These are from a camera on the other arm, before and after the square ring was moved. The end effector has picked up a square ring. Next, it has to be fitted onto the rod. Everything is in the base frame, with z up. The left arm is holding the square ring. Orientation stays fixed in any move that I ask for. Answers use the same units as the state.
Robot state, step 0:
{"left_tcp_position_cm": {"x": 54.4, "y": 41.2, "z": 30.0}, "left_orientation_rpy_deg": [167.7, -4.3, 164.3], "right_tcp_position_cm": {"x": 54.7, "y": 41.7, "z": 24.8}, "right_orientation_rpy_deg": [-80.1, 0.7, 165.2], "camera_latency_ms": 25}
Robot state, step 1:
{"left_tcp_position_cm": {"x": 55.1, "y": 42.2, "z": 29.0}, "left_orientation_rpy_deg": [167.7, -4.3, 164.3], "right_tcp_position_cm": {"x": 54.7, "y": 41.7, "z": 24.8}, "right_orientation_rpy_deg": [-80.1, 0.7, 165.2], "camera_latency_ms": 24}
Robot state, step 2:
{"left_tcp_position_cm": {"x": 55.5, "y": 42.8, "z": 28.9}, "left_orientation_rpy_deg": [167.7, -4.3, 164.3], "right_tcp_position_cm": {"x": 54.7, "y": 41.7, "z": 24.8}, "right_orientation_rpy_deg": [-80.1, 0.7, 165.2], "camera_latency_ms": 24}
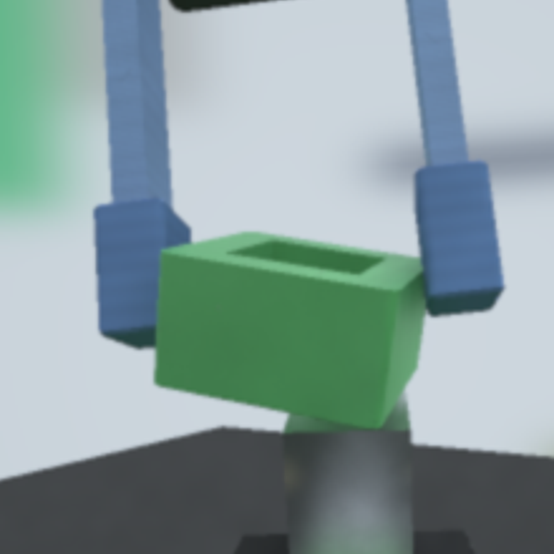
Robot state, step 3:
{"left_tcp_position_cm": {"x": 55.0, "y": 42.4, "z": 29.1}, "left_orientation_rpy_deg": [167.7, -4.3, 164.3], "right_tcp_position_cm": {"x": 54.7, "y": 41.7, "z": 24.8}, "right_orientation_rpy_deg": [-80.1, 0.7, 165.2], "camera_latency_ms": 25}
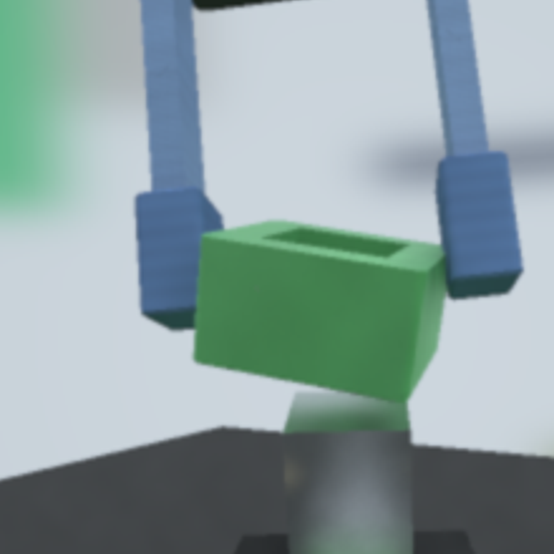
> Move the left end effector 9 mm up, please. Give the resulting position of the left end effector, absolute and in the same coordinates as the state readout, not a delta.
{"x": 55.0, "y": 42.4, "z": 30.0}
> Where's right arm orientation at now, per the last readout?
[-80.1, 0.7, 165.2]
